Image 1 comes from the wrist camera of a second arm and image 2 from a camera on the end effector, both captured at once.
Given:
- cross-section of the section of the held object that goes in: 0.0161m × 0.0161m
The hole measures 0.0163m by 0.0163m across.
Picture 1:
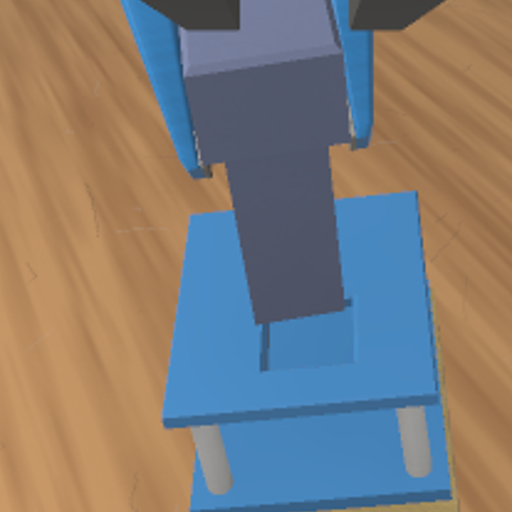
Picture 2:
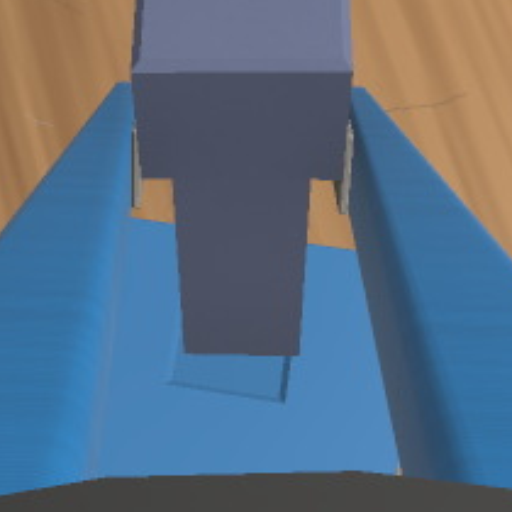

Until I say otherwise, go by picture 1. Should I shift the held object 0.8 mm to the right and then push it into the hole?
No. Tilt the held object's tail end 11 deg away from the viewer, pivoting on its tip. Turn it 7 deg clockwise, as seen from its tail end. Then make that move, and push it straight in.
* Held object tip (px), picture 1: (294, 280)
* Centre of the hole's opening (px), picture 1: (309, 330)
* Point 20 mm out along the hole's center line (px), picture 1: (293, 249)
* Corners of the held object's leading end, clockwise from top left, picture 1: (246, 252), (331, 238), (345, 310), (255, 325)
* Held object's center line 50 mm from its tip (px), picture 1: (265, 84)
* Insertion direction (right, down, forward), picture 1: [0.15, 0.85, 0.51]
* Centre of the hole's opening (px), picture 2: (232, 336)
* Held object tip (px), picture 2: (241, 305)
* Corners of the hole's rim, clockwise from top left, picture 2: (188, 279), (292, 295), (279, 396), (171, 378)
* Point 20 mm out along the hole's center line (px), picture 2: (237, 290)
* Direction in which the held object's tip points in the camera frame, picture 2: [0.10, 0.59, 0.80]
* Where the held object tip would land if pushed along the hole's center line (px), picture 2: (238, 335)
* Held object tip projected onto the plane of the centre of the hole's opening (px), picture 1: (305, 331)
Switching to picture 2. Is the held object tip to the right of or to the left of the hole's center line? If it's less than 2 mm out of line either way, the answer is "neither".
neither
